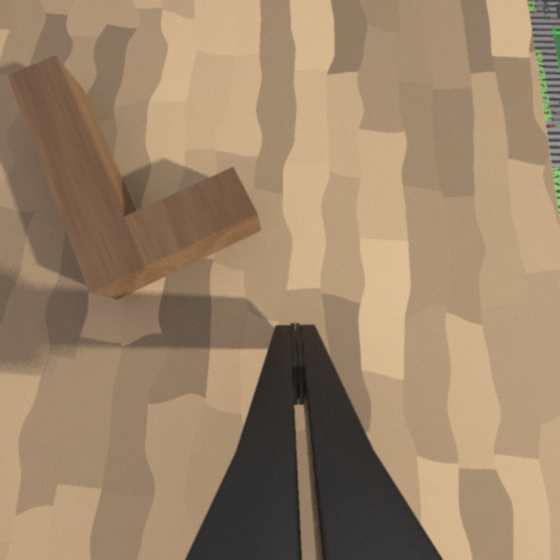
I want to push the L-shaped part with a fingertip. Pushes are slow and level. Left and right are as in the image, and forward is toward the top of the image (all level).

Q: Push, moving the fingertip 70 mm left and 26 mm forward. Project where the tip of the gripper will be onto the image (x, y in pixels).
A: (112, 270)

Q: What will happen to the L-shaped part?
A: It slides, and turns clockwise by about 15° (seen from above).
